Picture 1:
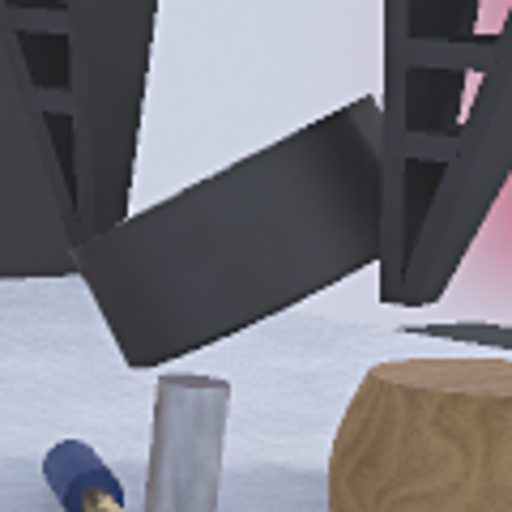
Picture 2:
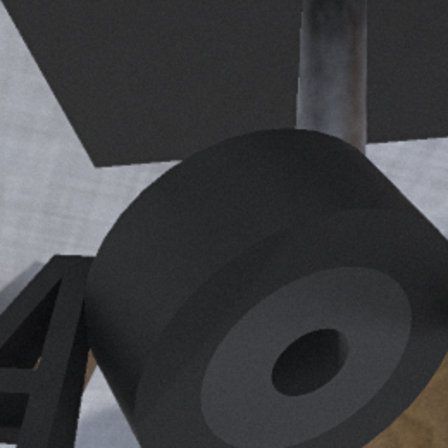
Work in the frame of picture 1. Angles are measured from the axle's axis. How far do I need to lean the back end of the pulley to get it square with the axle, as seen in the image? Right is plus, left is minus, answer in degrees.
33°
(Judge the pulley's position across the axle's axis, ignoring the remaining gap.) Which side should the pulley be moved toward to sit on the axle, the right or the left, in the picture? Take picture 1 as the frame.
left
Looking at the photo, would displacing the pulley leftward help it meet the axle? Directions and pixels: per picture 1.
Yes
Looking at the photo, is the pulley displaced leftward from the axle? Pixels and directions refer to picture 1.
No
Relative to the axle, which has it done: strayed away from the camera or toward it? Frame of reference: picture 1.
toward
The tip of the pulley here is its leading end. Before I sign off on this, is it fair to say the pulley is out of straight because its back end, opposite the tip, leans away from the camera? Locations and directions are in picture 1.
Yes
